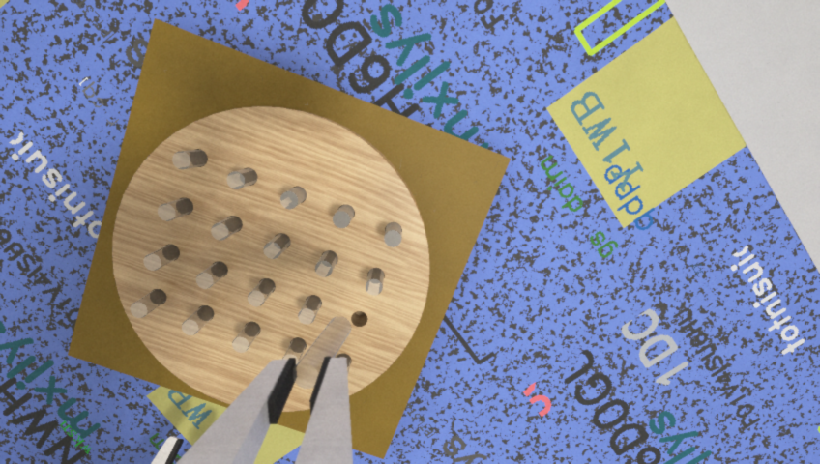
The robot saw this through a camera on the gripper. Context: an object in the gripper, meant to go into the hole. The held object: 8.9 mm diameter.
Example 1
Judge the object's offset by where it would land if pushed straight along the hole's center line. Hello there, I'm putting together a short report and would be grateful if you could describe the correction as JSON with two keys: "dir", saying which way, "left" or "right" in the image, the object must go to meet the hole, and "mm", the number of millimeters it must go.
{"dir": "right", "mm": 7}

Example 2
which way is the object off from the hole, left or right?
left

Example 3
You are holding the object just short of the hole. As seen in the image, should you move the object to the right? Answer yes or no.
Yes

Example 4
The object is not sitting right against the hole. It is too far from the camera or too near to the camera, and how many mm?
Too near to the camera, by 30 mm.

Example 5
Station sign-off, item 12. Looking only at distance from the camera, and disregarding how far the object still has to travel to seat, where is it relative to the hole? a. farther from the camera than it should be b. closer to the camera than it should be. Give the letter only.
b

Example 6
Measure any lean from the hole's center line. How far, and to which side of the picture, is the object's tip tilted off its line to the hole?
9° to the right

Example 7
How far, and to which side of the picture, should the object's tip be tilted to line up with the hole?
9° to the left

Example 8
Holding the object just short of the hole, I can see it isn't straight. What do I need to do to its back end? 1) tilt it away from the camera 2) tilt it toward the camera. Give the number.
2

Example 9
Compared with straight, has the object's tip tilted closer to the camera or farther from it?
Closer to the camera.

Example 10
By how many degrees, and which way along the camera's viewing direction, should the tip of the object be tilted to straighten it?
5° away from the camera
